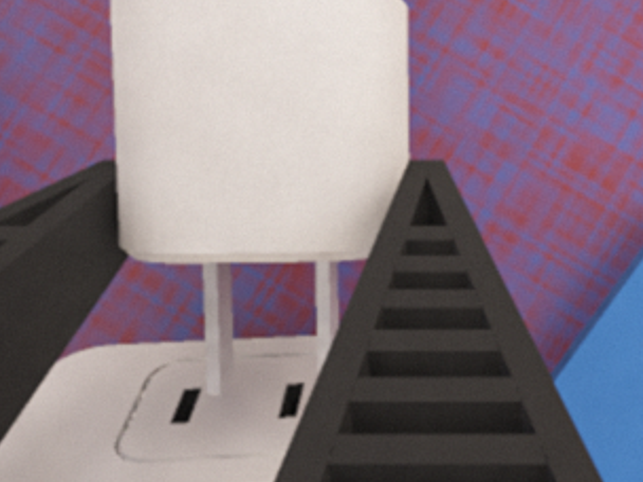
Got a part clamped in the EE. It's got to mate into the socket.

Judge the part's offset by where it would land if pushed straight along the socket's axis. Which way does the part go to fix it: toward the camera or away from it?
Away from the camera, 4.2 mm.
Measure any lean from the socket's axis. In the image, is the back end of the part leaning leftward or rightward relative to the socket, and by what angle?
Rightward, 6.6°
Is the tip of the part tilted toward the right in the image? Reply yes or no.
no
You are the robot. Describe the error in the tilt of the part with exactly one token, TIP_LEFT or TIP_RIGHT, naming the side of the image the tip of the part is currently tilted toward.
TIP_LEFT
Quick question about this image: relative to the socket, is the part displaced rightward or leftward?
It's displaced rightward.
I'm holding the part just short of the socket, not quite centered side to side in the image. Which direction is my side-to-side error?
Rightward.
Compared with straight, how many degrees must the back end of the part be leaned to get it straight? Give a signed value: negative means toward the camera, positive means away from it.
-19.0°
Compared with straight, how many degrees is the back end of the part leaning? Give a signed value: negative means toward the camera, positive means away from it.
+19.0°
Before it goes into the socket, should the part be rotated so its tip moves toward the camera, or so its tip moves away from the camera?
It should be rotated so its tip moves away from the camera.
